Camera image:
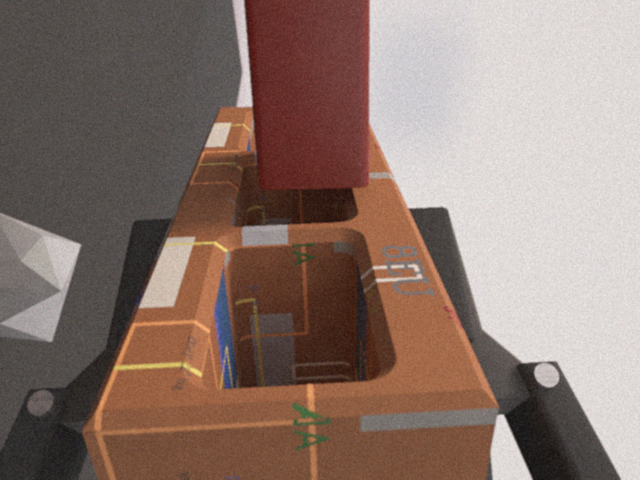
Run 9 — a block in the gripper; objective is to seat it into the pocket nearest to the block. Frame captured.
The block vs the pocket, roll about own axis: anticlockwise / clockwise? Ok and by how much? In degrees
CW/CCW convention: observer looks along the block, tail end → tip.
Clockwise, 4°

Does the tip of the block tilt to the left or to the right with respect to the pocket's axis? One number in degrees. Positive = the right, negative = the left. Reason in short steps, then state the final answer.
Tip at [315, 165]
30 mm back along its center line: [310, 29]
If it were straight, that would be at [311, 30]
The difference has a component of 0.7 px to the left
At about 4.72 px/mm, that's 0.7 / 4.72 = 0.1 mm
Its tail end leans asin(0.1 / 30) = 0° that way
=> 0

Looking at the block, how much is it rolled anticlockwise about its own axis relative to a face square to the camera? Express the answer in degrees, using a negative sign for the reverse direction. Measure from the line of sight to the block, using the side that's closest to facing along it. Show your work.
Across its tip, its midline runs from [266, 167] to [364, 164]
Square to the camera, that would run from [266, 167] to [364, 163]
So it's rolled about 2° clockwise
=> -2

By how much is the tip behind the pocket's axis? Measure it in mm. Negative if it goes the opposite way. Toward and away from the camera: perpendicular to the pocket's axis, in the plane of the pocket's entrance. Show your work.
Tip at [315, 165], pocket at [289, 183]
Gap along the axis ≈ 2.2 mm
Pushed straight in, it lands at [315, 174]
Its miss has a component of 7.9 px away from the viewer
Scale that way ≈ 1.63 px/mm
Offset = 7.9 / 1.63 = 4.8 mm
=> 4.8

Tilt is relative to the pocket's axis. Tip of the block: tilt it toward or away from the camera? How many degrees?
Away, 6°

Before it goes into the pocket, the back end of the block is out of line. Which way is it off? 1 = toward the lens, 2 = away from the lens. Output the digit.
2
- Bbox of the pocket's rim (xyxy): [229, 153, 349, 222]
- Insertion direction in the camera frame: [0.02, 0.88, 0.48]
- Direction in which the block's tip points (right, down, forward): [0.03, 0.92, 0.39]
